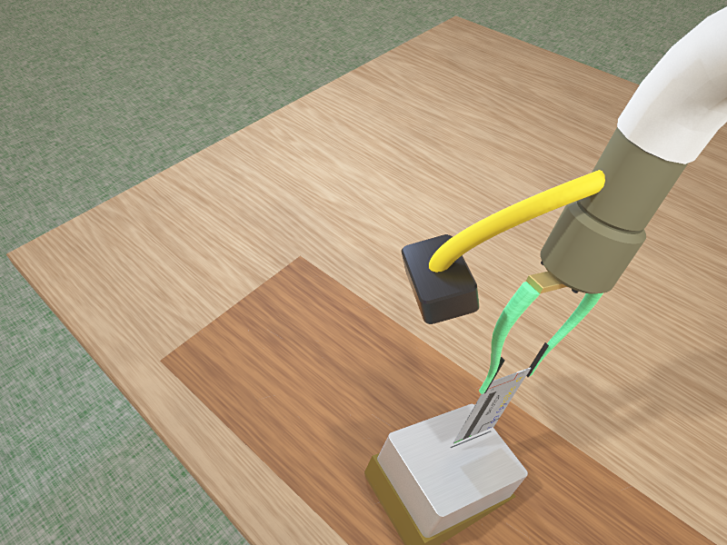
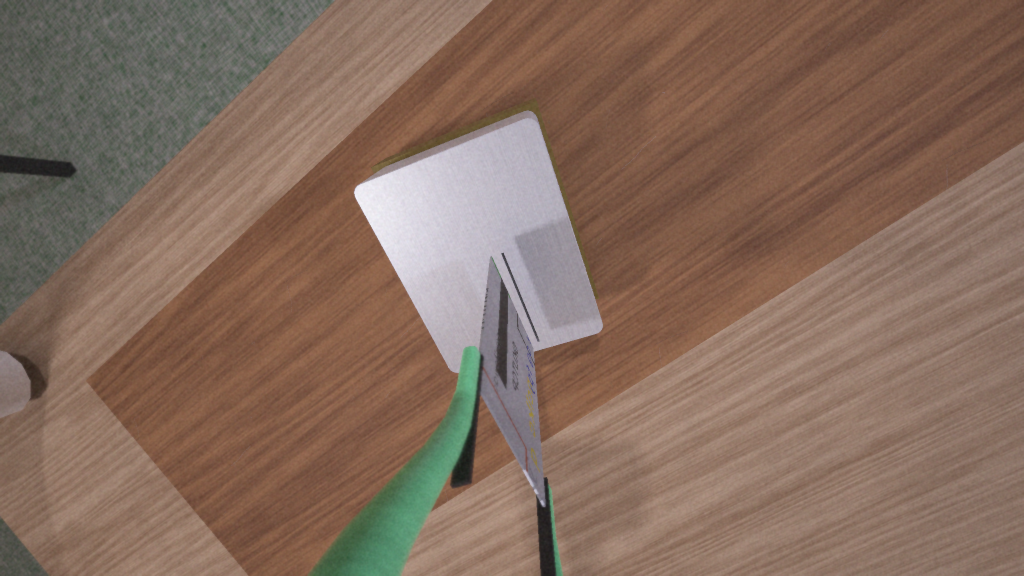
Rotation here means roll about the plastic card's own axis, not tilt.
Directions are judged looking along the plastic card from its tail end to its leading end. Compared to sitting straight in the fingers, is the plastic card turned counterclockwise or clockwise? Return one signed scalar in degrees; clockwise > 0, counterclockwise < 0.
0
